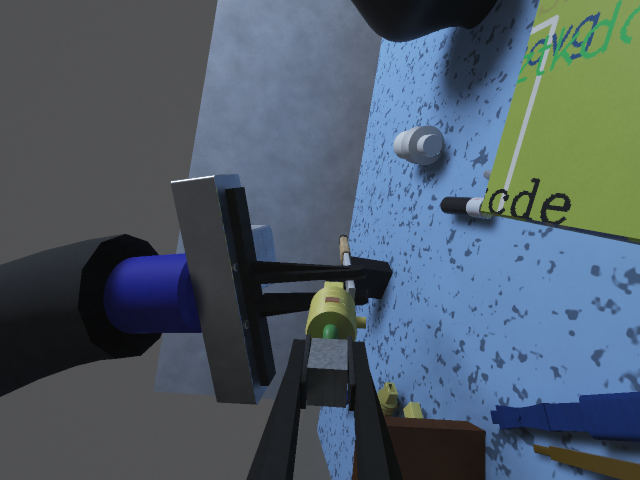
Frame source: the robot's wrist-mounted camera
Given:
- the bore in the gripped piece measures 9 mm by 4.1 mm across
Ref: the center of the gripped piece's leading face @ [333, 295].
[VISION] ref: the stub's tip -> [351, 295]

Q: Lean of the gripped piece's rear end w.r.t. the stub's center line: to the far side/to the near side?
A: Far side
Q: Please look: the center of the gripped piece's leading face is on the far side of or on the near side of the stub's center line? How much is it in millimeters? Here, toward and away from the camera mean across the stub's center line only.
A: Near side, 5.8 mm
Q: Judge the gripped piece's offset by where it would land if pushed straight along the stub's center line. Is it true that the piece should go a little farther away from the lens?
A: Yes
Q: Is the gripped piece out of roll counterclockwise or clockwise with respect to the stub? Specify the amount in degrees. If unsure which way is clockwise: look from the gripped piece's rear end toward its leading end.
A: Counterclockwise, 2 degrees
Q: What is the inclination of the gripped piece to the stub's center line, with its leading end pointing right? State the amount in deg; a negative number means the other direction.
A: 3
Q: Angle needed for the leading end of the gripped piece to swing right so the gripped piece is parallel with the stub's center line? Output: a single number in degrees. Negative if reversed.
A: -3
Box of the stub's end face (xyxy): [347, 287, 355, 303]
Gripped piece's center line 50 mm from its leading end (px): [328, 366]
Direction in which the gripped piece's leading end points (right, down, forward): [0.08, -0.29, 0.96]
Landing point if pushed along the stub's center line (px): [333, 286]
